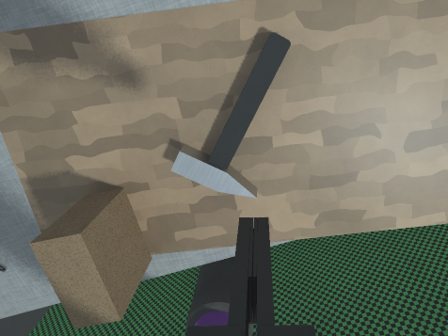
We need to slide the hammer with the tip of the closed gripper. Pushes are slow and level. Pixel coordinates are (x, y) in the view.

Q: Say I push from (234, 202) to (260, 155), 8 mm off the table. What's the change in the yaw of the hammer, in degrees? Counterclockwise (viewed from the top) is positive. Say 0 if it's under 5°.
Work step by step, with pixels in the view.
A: In the view, it goes mostly up.
The center of mass is at (213, 165).
The push's line passes right of the center of mass.
Pushing up, right of the center of mass, turns it counterclockwise.
Answer: 47
